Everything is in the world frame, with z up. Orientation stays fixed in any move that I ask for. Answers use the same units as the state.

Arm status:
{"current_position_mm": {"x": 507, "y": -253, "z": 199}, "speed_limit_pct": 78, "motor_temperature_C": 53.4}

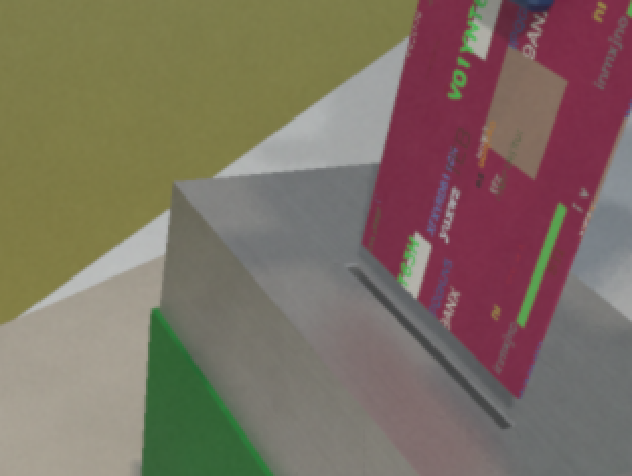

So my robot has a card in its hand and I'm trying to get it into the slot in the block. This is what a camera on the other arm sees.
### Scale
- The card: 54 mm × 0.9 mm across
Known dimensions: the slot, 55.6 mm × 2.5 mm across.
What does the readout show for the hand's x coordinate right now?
507

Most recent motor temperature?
53.4 C
